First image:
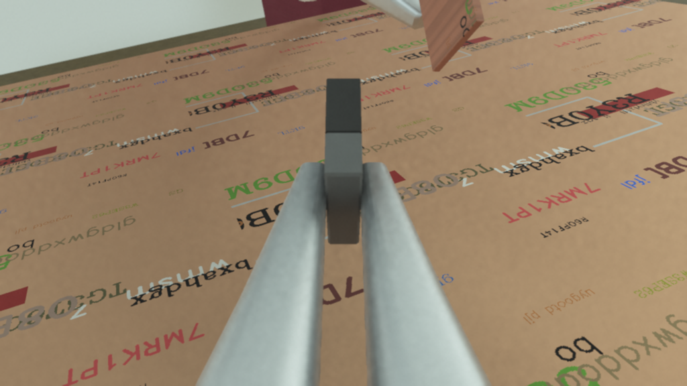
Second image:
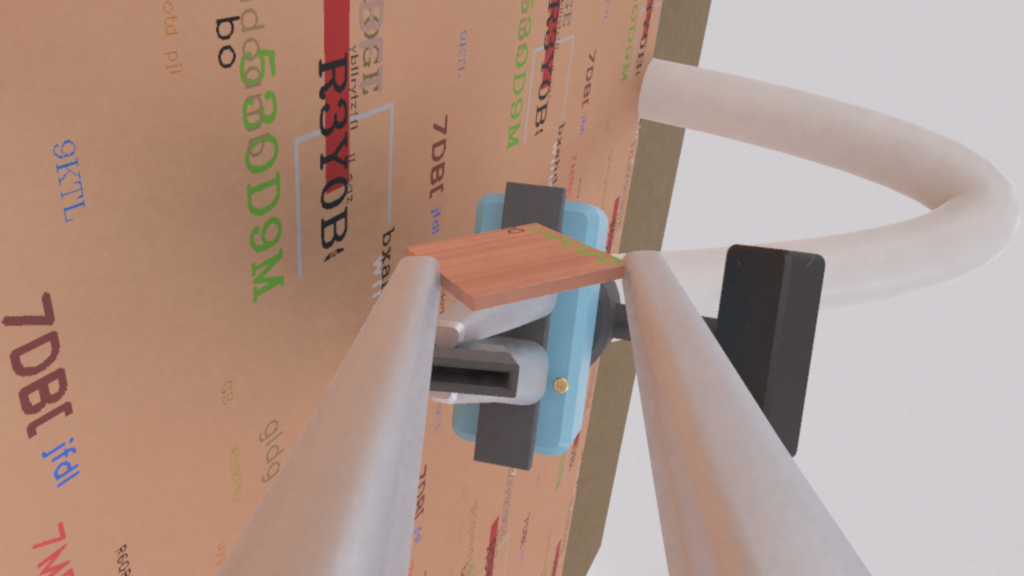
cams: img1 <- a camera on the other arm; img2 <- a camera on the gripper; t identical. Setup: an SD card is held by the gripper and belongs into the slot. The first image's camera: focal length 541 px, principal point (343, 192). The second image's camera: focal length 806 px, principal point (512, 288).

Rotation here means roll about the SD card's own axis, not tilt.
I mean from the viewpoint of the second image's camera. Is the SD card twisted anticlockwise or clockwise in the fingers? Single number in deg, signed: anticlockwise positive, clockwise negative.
4

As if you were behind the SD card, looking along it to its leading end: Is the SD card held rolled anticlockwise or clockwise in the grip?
anticlockwise

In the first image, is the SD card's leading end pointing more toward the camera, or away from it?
toward
